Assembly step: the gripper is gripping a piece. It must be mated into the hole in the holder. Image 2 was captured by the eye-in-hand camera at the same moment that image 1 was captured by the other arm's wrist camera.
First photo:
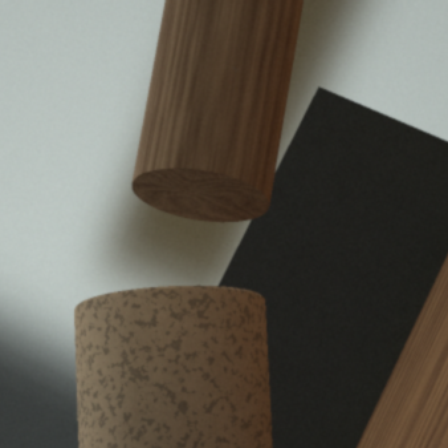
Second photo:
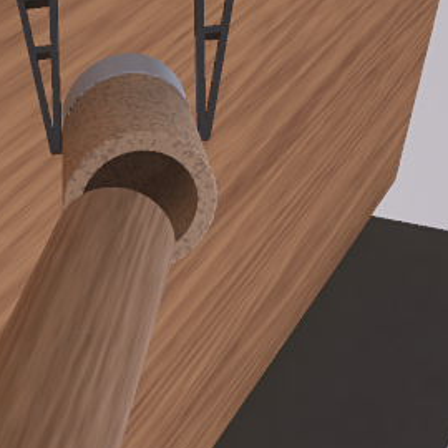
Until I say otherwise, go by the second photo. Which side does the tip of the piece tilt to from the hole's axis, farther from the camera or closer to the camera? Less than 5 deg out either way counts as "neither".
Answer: neither
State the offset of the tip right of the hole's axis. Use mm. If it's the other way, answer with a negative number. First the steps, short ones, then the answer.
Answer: Tip at x=113, y=242, hole at x=138, y=205
Gap along the axis ≈ 16.5 mm
Pushed straight in, it lands at x=109, y=206
Its miss has a component of 28.8 px left
Scale that way ≈ 5.34 px/mm
Offset = 28.8 / 5.34 = 5.4 mm
Answer: -5.4
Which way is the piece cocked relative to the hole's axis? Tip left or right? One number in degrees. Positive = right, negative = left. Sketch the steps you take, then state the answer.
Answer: Tip at x=113, y=242
50 mm back along its center line: x=51, y=403
If it were straight, that would be at x=129, y=398
The difference has a component of 78.8 px left
At about 7.31 px/mm, that's 78.8 / 7.31 = 10.8 mm
Its rear end leans asin(10.8 / 50) = 12° that way, so its tip points right
Answer: 12
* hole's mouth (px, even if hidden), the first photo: x=168, y=304
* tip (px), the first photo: x=199, y=197
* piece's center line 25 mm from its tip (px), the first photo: x=226, y=44
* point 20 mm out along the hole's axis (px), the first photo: x=163, y=177
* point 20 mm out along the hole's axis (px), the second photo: x=145, y=250
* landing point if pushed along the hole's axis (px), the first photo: x=204, y=303
